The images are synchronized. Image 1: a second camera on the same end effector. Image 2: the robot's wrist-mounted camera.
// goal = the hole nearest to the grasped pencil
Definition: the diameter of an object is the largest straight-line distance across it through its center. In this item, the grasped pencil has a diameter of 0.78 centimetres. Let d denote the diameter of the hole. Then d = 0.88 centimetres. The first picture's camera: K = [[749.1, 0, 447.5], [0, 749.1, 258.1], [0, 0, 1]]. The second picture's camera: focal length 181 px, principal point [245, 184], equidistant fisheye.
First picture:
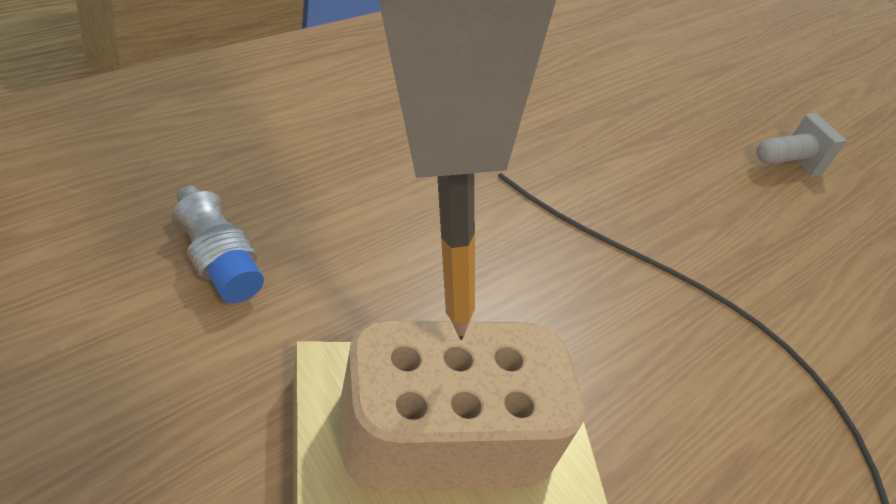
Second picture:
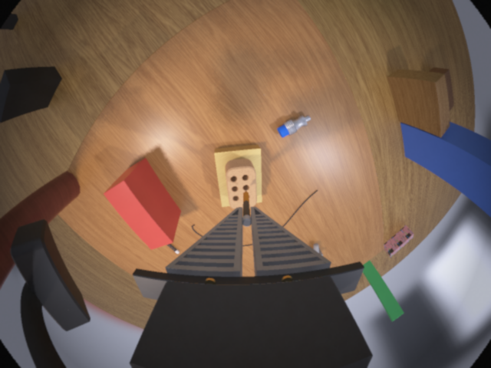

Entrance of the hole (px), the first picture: [458, 357]
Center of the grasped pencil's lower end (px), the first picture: [461, 339]
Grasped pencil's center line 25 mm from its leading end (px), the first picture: [459, 289]
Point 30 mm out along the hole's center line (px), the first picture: [482, 291]
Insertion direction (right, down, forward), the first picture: [-0.20, 0.67, 0.71]
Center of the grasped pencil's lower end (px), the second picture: [245, 190]
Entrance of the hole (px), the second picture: [246, 187]
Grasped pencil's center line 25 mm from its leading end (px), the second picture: [246, 196]
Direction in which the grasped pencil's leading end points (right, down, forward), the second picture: [-0.01, -0.25, 0.97]
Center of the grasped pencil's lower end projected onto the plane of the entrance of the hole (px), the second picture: [244, 186]
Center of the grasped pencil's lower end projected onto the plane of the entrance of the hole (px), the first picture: [452, 362]

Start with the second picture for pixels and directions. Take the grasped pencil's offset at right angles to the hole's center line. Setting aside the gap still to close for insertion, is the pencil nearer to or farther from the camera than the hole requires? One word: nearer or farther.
nearer

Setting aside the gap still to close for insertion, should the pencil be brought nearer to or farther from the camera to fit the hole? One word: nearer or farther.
farther

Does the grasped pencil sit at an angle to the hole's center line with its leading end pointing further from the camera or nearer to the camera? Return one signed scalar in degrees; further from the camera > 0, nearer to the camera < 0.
15

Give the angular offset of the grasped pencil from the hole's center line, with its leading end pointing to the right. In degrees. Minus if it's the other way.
3

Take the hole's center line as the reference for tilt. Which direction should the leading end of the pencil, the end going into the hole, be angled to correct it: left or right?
left
